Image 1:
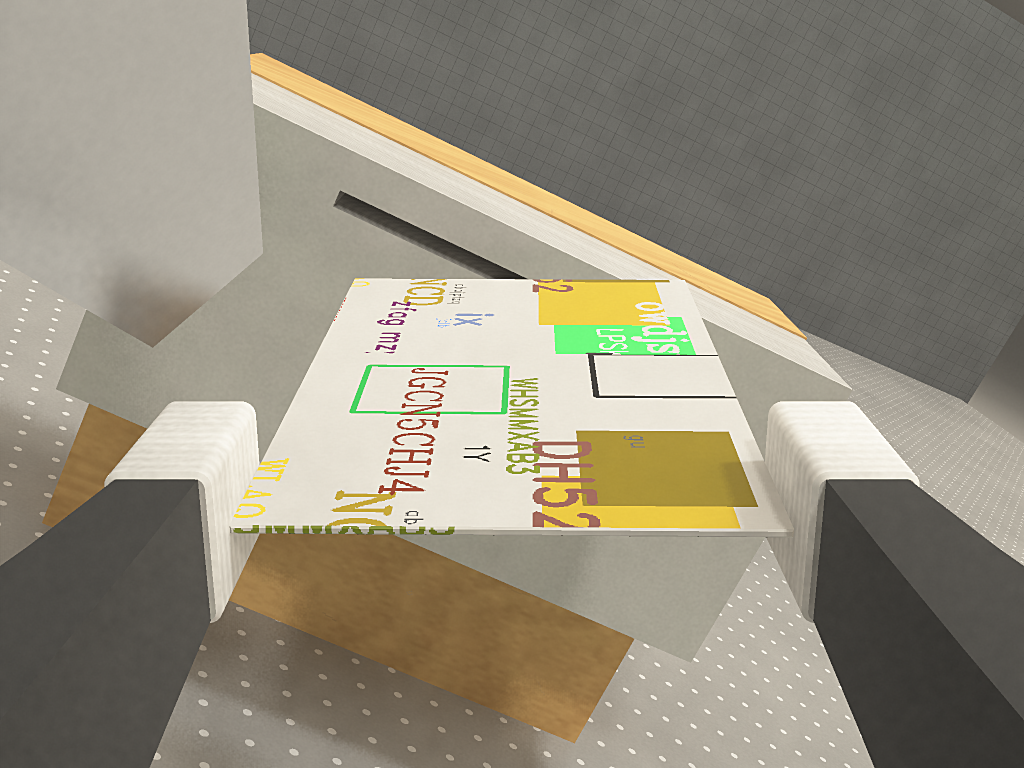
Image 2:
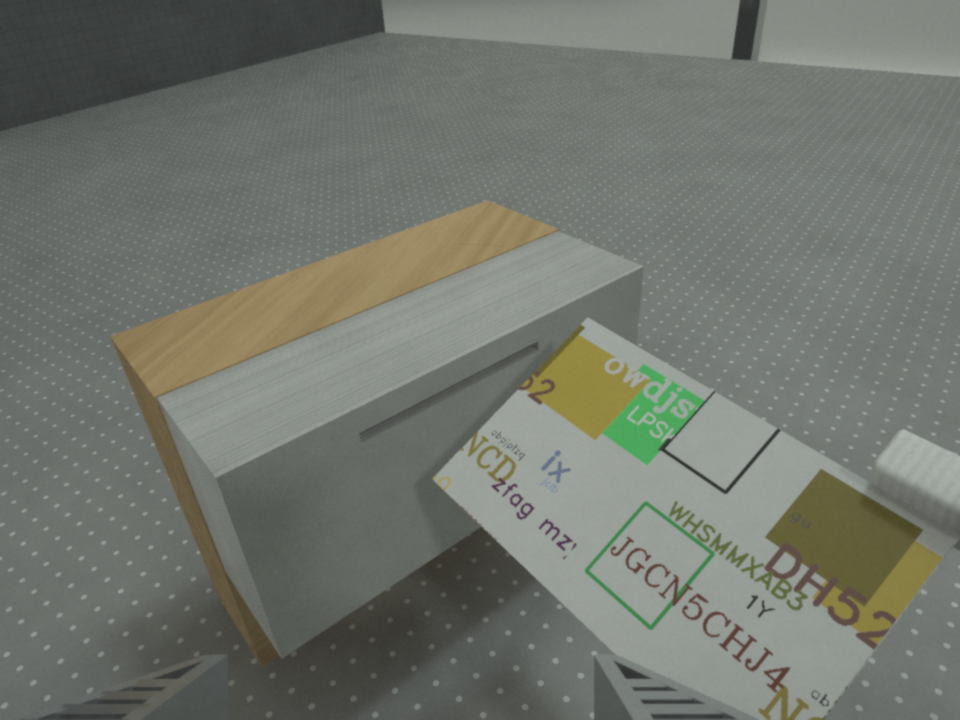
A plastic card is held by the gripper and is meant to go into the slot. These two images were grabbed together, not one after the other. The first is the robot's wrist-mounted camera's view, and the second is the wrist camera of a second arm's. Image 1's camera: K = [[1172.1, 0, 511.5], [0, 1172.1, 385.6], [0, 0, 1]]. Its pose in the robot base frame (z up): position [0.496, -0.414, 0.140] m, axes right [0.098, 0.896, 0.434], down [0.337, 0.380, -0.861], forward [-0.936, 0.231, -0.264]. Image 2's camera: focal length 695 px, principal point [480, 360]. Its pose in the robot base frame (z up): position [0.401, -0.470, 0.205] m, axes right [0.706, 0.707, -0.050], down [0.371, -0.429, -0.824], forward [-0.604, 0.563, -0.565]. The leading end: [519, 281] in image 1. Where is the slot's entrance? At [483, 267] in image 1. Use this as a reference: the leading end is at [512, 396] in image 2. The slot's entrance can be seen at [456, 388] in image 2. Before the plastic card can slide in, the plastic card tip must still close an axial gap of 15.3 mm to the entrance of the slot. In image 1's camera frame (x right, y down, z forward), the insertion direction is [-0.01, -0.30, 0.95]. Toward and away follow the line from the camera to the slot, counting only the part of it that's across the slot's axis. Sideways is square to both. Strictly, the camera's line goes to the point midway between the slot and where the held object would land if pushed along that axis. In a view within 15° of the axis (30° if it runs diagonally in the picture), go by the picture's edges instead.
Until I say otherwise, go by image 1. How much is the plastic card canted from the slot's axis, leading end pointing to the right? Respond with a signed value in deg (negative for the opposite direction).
+1
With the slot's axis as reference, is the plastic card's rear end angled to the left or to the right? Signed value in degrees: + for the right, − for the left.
-1
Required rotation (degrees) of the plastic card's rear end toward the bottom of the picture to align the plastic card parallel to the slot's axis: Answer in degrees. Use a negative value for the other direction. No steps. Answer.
-4
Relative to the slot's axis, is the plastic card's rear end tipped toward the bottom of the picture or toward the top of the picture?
down
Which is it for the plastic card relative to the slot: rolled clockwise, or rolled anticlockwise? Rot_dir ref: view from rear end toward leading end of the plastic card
anticlockwise
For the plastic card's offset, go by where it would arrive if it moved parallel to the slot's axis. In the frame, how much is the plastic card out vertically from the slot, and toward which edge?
0.8 mm, toward the top edge
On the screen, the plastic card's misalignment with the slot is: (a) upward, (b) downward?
(a) upward
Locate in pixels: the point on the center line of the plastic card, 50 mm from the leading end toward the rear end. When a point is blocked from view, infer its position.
[515, 393]
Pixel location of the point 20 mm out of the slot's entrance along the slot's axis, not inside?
[481, 292]
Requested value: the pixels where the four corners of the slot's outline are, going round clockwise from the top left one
[340, 190], [628, 326], [620, 341], [332, 206]
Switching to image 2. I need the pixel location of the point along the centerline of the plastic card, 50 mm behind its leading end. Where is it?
[685, 525]
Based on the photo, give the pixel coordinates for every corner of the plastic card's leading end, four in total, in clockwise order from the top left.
[583, 320], [584, 323], [437, 475], [435, 474]
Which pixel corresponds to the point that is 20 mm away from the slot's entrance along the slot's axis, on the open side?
[509, 426]
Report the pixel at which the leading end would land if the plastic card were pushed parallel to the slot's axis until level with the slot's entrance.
[472, 369]
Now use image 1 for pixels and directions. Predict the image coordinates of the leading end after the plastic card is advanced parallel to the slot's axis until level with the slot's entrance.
[518, 263]
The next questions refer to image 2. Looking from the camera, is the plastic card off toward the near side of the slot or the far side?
Far side
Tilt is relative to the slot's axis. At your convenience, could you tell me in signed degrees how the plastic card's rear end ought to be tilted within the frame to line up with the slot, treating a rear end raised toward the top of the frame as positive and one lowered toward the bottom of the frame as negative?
+2°
